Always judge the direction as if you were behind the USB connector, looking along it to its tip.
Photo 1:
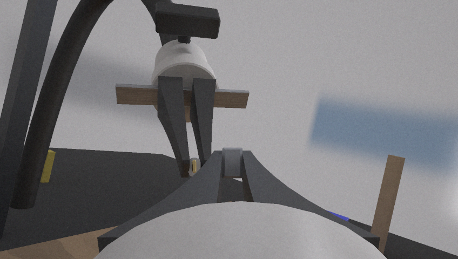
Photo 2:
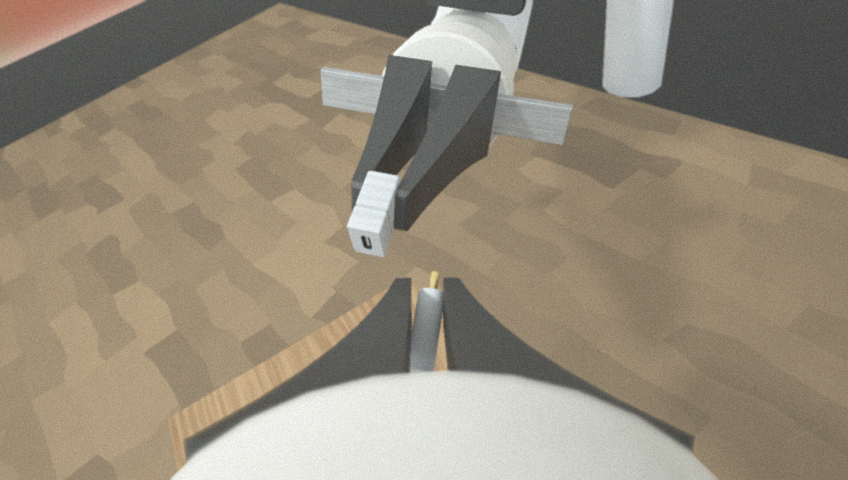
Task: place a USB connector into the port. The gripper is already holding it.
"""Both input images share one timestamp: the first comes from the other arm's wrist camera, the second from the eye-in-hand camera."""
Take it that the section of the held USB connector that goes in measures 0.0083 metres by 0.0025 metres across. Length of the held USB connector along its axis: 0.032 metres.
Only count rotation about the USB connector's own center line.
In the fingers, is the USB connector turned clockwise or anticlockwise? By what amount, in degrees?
0°
